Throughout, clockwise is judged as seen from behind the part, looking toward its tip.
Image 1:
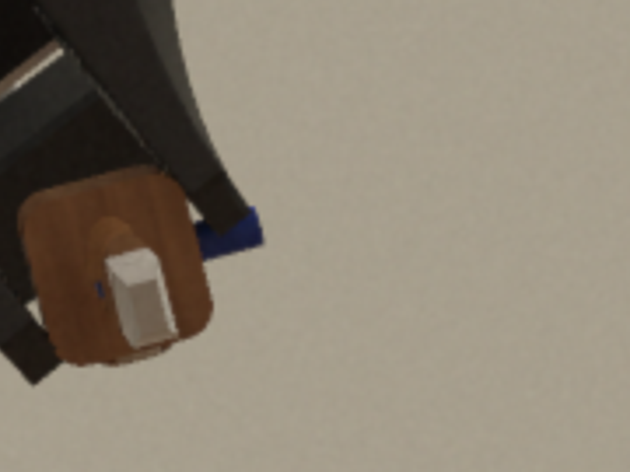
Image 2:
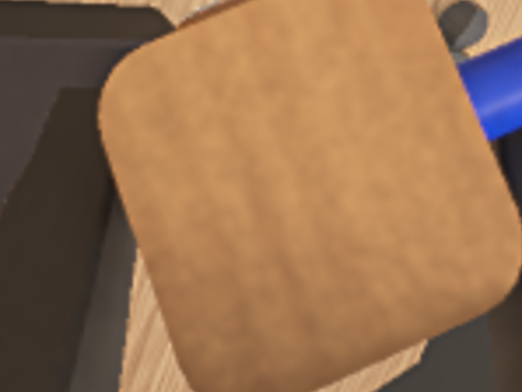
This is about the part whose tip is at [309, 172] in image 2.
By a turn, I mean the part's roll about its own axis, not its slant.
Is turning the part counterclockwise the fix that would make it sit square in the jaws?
no

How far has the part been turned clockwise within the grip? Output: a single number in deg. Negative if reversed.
-23
